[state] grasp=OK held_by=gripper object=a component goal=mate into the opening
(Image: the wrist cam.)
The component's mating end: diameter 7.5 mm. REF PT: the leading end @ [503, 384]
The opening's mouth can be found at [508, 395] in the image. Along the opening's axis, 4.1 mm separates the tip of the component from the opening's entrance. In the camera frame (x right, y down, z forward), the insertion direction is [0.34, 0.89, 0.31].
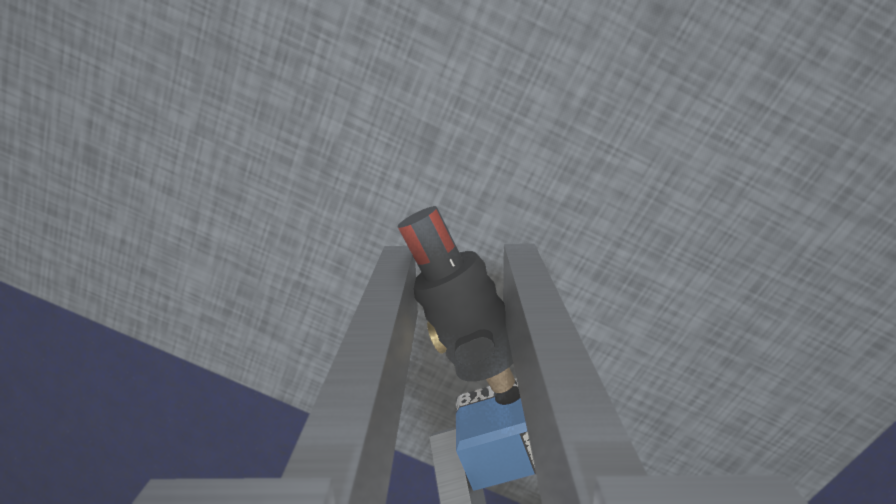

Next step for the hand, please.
Tilt the component's rear end 6 degrees right, pivoting on its leading end. Then slide it straight in.
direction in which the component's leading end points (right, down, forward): [0.43, 0.85, 0.30]
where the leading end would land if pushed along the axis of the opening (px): [507, 395]
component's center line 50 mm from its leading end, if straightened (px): [444, 228]
